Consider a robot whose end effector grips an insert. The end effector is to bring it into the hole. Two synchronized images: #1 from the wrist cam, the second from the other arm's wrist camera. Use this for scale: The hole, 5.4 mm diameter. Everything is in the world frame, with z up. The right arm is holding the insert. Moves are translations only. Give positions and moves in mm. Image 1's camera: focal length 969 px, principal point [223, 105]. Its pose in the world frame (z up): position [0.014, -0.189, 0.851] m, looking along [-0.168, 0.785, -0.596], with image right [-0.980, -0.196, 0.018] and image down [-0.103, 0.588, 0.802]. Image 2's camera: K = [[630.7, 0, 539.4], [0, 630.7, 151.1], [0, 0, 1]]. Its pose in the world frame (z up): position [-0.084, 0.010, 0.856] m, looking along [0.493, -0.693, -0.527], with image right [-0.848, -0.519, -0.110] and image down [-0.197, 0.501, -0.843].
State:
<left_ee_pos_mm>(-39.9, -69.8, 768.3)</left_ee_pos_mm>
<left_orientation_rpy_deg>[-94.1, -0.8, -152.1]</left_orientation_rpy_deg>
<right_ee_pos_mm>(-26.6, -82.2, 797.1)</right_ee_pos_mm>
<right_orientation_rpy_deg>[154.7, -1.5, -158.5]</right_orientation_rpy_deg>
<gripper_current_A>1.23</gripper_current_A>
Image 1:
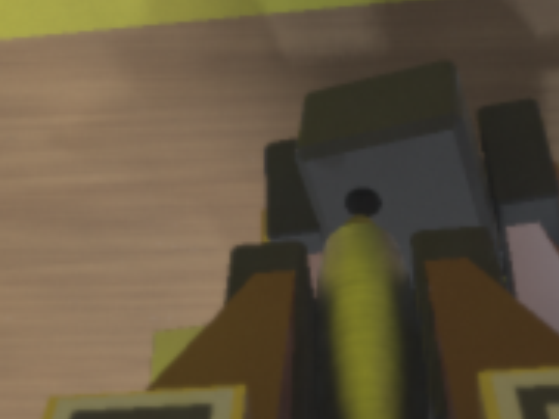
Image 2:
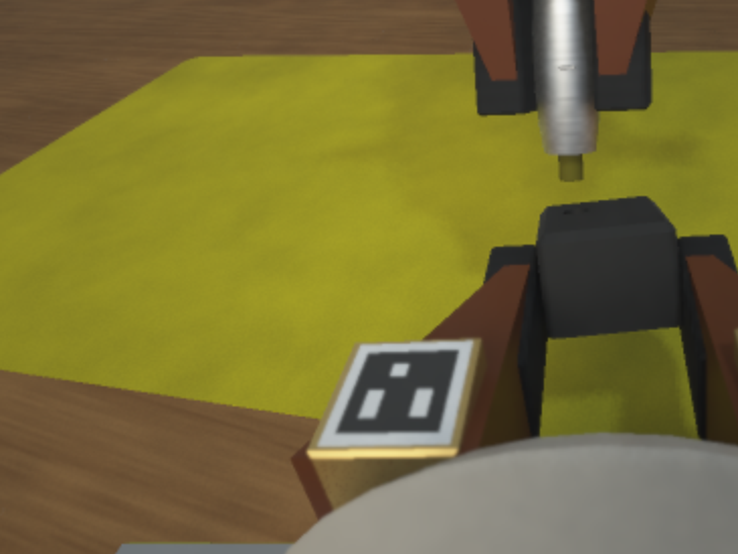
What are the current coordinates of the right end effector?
(-26.6, -82.2, 797.1)
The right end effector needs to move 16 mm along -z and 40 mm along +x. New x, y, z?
(13.4, -82.2, 781.1)
